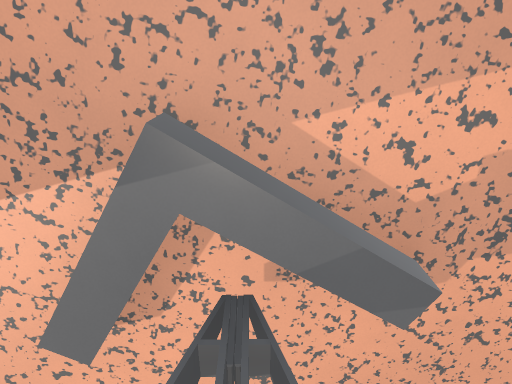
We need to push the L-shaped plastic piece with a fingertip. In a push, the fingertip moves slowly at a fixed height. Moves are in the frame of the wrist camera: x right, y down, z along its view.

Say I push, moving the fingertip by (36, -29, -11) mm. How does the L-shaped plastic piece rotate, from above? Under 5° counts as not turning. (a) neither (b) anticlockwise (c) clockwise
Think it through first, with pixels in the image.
The push goes from (237, 304) to (344, 229).
In the image, it goes mostly right.
The center of mass is at (216, 244). Projected to the push's height, it's at (215, 250).
The push's line passes below the center of mass.
Pushing right, below the center of mass, turns it counterclockwise.
Answer: b

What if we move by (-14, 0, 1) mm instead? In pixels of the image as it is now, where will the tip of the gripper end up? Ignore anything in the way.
(199, 302)

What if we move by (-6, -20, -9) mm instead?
(220, 255)

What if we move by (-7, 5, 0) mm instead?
(217, 318)

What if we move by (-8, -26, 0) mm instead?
(217, 234)
